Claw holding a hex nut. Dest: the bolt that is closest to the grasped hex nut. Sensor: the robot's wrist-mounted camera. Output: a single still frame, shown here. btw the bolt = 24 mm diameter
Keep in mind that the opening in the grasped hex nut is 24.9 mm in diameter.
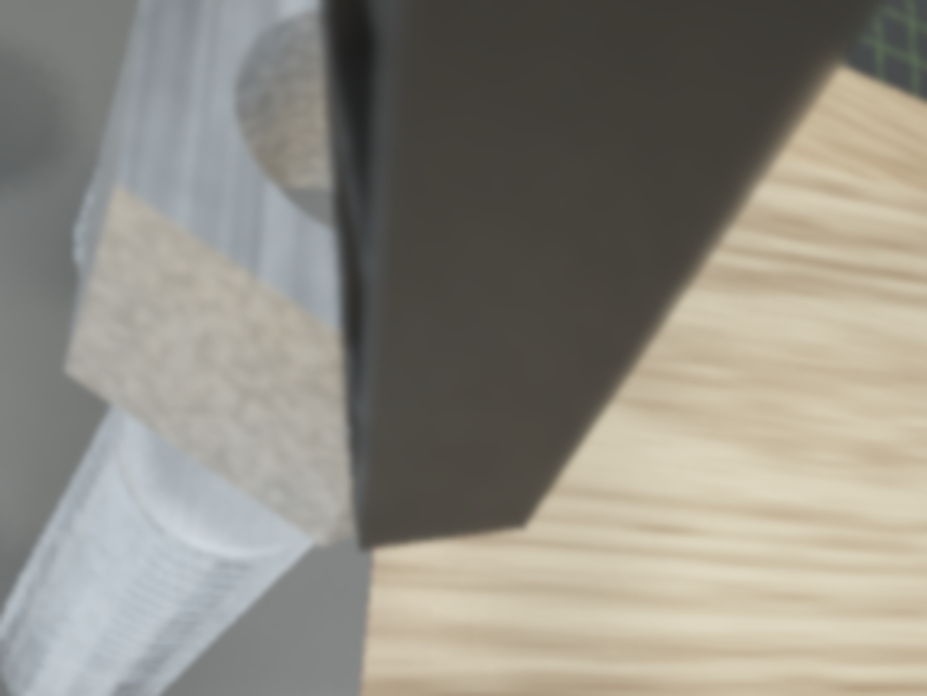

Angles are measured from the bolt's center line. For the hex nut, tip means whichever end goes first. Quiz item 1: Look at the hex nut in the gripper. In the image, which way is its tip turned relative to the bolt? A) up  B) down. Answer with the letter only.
B
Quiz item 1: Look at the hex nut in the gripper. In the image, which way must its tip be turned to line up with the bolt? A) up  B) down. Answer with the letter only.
A
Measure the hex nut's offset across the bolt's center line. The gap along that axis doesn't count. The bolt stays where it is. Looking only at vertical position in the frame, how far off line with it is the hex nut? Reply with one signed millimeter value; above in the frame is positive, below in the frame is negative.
+1.0 mm
